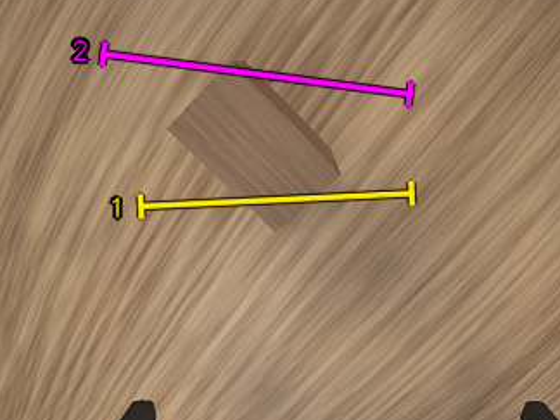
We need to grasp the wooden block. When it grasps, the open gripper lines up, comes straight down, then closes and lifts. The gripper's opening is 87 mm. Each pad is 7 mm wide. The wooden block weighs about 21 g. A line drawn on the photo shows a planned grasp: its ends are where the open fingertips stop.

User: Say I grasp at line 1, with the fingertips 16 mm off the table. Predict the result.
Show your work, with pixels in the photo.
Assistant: Open fingertips: (140, 206) and (411, 193)
Way in: clear.
The fingers overlap it by 18 mm from their tips.
They meet a corner or a slope.
That's too steep for friction to hold.
Answer: It slips out as the fingers close.
